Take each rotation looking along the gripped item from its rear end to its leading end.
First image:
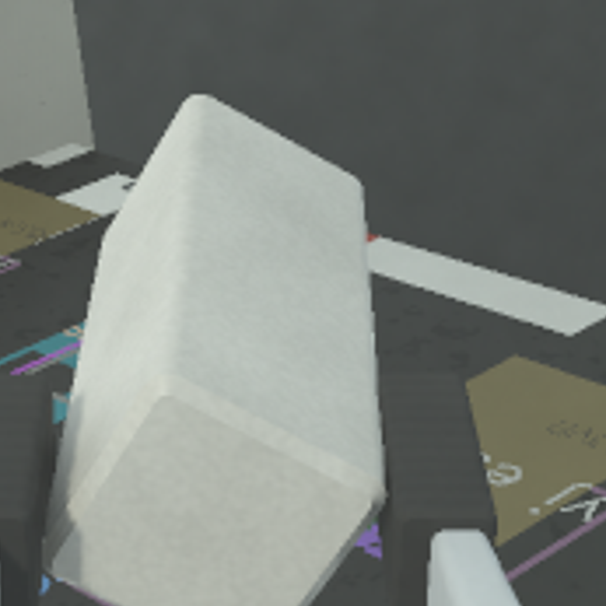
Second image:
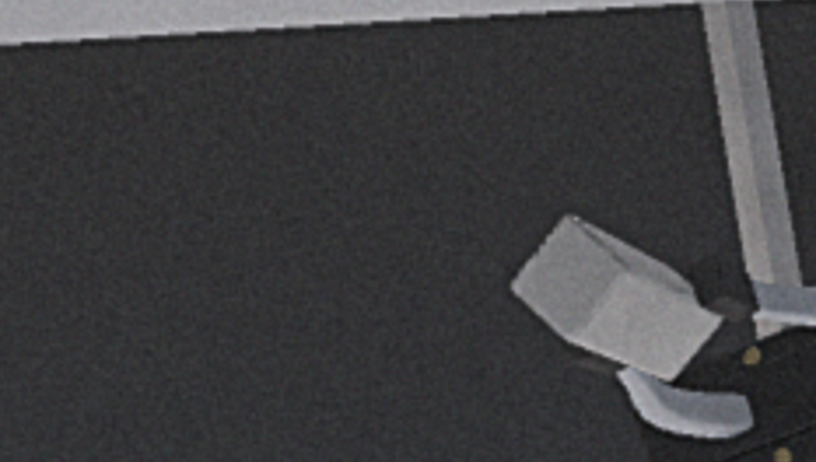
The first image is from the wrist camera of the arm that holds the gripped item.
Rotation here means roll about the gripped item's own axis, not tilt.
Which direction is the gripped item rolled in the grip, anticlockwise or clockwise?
clockwise

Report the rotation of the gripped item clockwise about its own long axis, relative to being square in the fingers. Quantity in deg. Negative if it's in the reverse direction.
30
